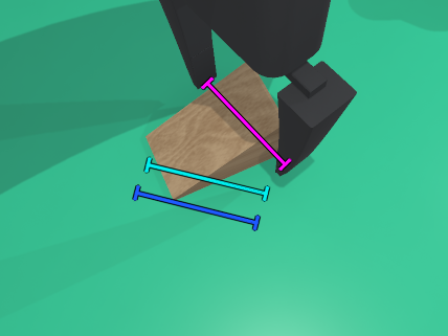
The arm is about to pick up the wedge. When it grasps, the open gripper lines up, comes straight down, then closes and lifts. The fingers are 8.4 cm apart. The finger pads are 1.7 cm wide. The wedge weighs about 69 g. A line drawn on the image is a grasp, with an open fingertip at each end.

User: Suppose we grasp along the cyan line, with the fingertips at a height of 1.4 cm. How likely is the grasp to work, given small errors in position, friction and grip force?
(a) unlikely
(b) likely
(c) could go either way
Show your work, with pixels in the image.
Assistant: Open fingertips: [148, 164] and [265, 193]
Way in: clear.
The fingers overlap it by 0.8 cm from their tips.
They meet a corner or a slope.
That's too steep for friction to hold.
Answer: a
